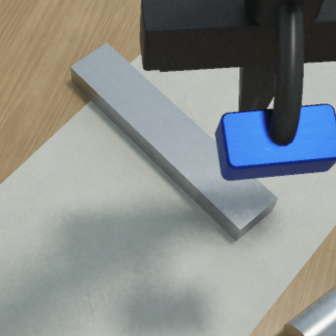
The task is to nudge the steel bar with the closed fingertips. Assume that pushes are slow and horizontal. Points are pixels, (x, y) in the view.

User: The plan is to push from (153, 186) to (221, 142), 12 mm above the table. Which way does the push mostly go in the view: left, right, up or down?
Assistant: right

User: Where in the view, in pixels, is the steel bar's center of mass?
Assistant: (167, 136)

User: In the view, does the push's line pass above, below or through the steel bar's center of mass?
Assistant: Below it

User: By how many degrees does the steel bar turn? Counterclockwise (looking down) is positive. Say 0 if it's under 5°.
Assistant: 28
